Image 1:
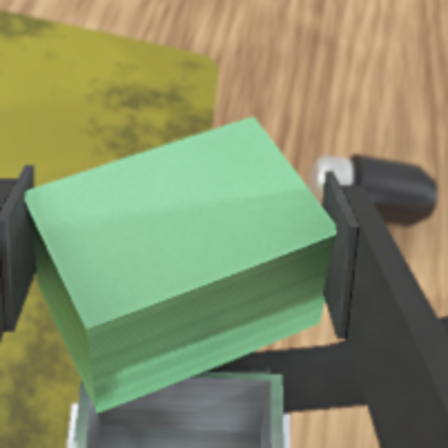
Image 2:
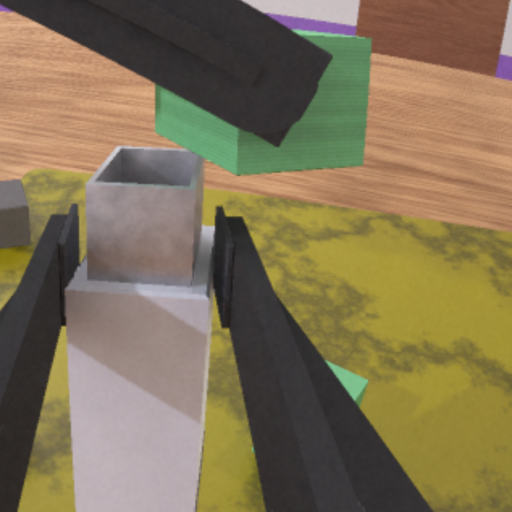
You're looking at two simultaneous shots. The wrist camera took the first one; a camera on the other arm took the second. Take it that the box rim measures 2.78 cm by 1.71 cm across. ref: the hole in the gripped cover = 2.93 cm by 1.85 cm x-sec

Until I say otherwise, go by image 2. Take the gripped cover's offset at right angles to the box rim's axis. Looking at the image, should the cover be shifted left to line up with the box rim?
Yes
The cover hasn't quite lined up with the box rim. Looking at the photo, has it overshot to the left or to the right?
It has overshot to the right.
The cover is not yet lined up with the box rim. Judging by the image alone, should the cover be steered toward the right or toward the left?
Toward the left
